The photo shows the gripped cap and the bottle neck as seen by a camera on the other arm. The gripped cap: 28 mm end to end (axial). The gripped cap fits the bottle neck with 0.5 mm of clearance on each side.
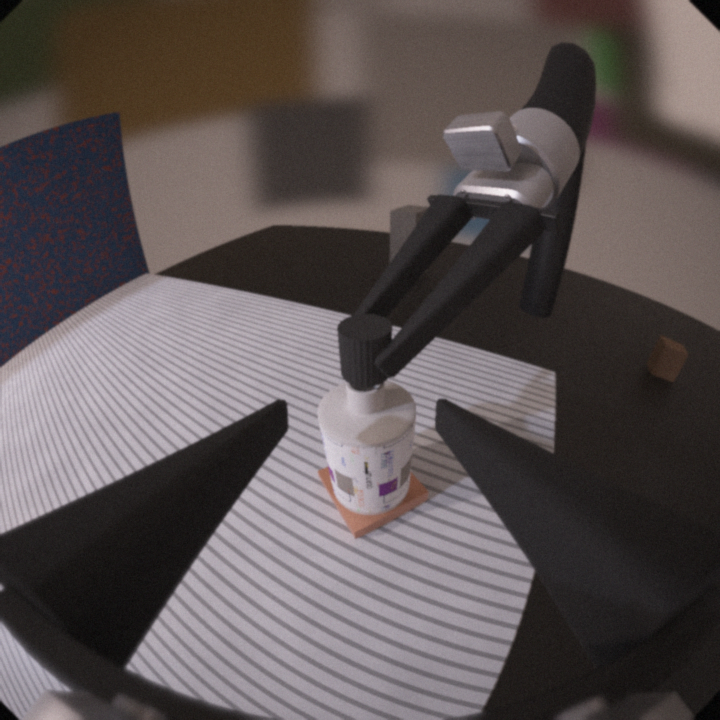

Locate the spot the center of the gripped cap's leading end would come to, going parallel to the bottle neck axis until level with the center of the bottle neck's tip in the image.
(366, 383)
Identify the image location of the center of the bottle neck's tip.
(365, 381)
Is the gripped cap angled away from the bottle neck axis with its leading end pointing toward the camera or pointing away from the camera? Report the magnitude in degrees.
away, 2°
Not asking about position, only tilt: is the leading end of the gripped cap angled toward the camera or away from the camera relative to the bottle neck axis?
away
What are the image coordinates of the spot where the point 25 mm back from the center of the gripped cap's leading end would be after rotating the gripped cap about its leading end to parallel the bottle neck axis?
(363, 330)
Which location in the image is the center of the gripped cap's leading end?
(366, 371)
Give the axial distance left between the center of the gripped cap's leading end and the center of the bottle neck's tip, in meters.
0.0083 m
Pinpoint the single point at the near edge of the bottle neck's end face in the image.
(365, 393)
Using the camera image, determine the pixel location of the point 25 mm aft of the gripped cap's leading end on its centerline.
(364, 331)
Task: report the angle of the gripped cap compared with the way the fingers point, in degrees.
56°
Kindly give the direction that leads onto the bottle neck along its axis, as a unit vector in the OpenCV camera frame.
[0.07, 0.84, 0.54]
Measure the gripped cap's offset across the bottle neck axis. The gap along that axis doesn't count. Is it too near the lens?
Yes
